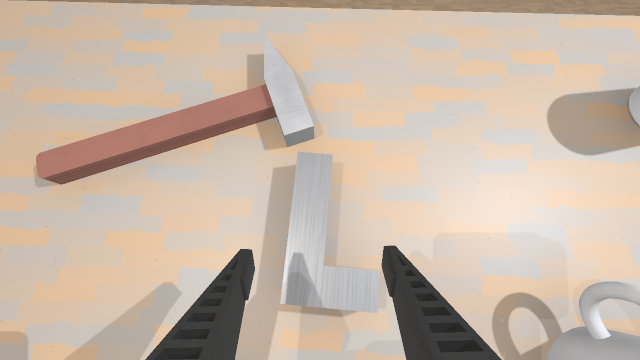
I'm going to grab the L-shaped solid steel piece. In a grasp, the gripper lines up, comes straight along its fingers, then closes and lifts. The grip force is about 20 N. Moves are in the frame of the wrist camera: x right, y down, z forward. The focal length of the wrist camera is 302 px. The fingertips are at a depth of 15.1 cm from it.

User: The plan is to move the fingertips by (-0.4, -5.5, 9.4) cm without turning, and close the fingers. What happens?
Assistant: It swings in the fingers, since they grip too far from its center of mass.
